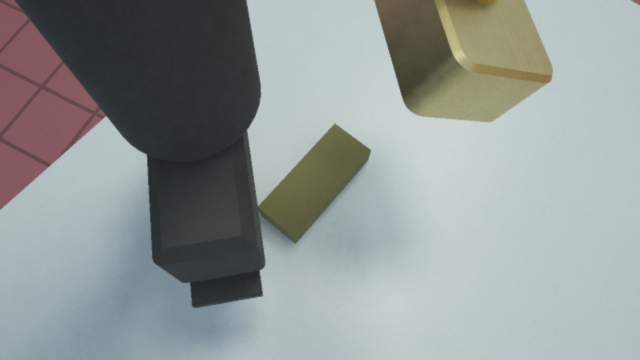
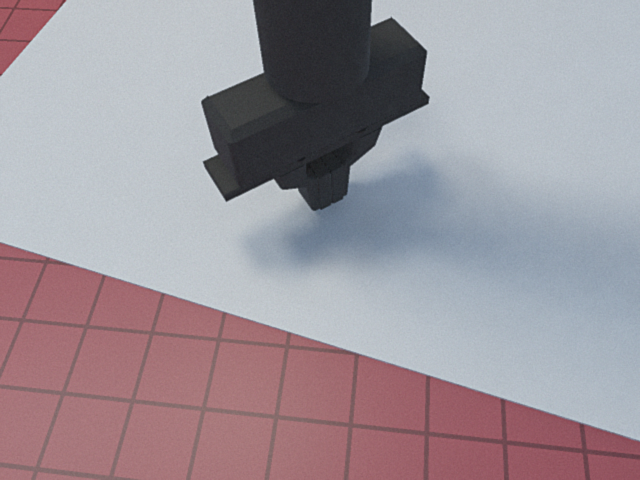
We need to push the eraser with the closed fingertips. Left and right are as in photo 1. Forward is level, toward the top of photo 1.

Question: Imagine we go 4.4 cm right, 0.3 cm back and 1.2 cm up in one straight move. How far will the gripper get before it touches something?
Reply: About 0.3 cm
